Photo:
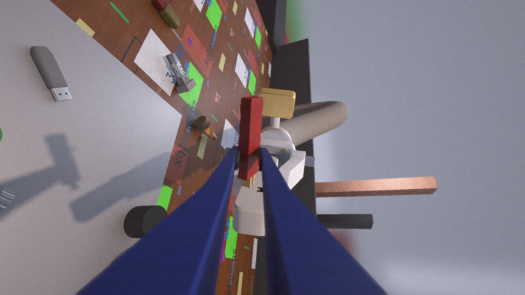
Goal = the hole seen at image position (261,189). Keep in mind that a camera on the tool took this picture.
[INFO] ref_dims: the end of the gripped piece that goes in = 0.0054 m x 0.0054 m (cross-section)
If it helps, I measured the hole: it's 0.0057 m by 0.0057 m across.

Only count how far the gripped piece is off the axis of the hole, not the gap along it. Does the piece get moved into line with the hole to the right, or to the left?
right
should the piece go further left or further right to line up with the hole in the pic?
further right
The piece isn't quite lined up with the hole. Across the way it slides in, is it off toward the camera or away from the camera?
toward
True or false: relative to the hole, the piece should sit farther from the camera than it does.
True
